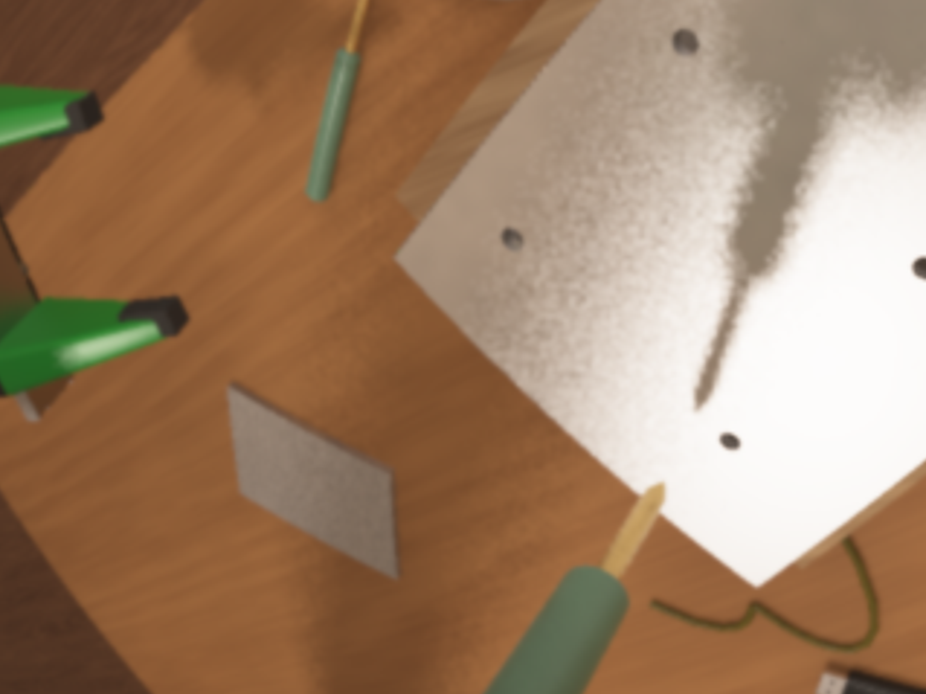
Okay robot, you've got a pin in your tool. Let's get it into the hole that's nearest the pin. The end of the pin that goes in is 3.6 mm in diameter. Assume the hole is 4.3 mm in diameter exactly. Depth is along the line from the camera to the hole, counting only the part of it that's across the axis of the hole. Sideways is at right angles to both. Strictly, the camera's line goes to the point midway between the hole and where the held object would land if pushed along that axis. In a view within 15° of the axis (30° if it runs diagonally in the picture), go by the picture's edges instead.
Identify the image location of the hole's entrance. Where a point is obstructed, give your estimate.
(730, 441)
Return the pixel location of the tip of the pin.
(663, 482)
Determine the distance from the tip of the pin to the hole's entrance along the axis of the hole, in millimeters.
12.0 mm
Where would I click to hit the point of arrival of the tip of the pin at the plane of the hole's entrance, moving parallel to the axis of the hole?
(686, 443)
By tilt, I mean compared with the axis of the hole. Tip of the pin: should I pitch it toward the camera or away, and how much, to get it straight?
Toward, 13°
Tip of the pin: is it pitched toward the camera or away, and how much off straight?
Away, 13°
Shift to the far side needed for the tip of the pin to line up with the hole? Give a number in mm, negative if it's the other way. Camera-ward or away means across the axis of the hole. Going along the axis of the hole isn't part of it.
-5.0
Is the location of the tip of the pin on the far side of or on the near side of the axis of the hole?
far side
